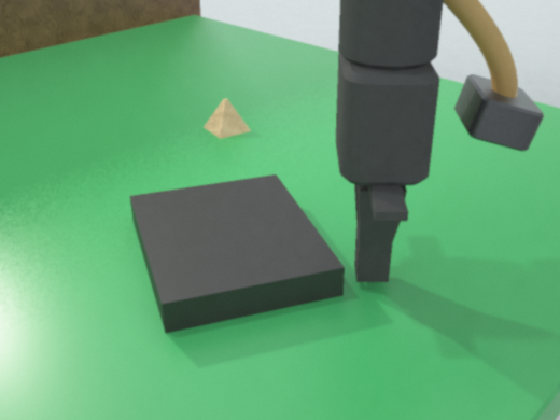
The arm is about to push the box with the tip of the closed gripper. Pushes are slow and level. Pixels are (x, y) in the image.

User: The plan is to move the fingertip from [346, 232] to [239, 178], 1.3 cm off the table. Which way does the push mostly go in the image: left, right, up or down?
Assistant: left

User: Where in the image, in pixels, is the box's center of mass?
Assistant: [228, 242]

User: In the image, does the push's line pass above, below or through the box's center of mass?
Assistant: Above it

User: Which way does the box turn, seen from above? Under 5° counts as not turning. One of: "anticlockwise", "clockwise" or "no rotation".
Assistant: anticlockwise
